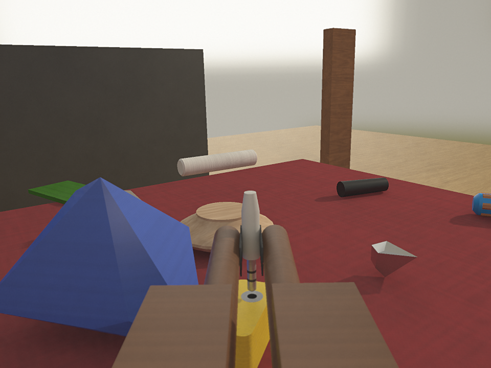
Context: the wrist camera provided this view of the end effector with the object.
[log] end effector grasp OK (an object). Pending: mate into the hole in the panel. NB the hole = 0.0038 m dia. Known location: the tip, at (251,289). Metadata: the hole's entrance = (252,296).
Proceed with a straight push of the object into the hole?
Yes. It's lined up and straight, so guide it straight in.
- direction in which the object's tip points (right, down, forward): [0.02, 0.97, 0.25]
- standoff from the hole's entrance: 3 mm
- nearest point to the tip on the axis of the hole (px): (251,289)
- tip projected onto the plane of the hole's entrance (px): (252,296)
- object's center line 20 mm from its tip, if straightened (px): (250,241)
